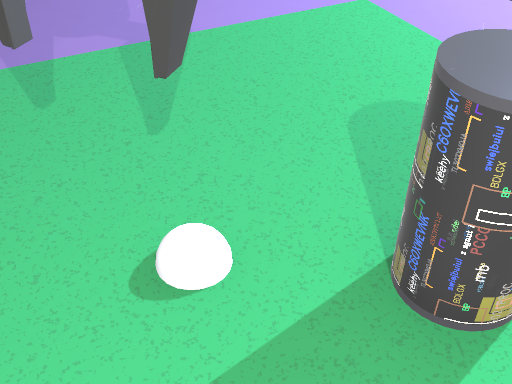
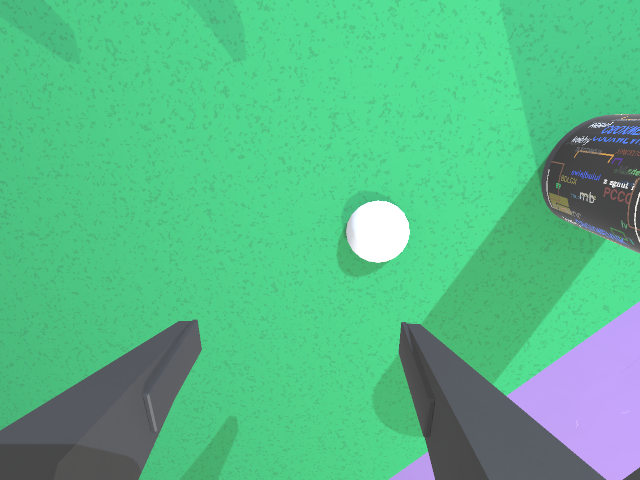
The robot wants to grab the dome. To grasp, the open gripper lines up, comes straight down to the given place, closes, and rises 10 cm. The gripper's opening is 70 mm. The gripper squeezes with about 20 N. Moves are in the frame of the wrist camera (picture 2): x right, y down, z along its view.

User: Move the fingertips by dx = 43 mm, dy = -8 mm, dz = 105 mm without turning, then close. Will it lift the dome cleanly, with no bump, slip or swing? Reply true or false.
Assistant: false

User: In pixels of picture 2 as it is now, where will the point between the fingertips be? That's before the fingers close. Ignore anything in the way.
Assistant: (373, 278)

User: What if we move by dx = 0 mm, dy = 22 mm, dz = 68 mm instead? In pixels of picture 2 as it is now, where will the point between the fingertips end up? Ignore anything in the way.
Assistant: (306, 340)

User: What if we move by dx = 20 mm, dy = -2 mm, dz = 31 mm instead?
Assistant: (348, 311)

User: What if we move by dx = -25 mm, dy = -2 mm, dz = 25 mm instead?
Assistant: (245, 313)

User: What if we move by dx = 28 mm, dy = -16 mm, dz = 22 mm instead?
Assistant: (370, 283)

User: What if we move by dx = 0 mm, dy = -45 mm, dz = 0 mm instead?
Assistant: (299, 208)

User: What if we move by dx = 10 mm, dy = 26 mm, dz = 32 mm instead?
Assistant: (325, 374)

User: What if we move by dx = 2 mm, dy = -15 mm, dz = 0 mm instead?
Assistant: (305, 291)

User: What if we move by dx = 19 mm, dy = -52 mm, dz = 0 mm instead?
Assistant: (353, 187)
